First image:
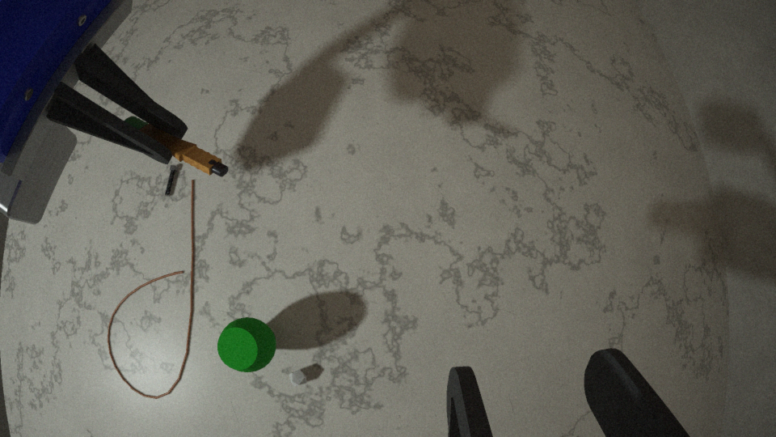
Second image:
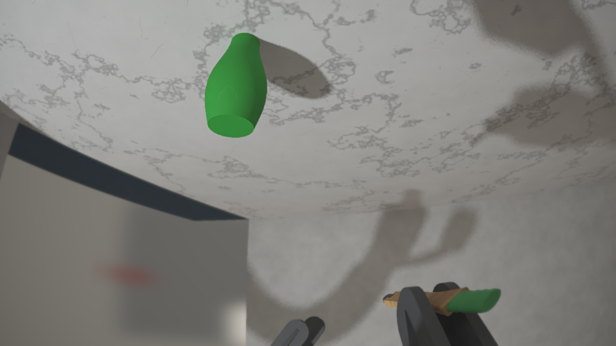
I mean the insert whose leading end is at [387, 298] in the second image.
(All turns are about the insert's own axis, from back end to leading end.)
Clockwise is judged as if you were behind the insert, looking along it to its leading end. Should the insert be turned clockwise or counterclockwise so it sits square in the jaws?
clockwise
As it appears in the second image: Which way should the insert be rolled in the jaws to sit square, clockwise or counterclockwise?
clockwise
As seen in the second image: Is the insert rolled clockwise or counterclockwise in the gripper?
counterclockwise
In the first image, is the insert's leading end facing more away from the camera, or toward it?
toward
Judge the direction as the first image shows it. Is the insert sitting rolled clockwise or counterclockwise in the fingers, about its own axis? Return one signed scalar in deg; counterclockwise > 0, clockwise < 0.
-29.5
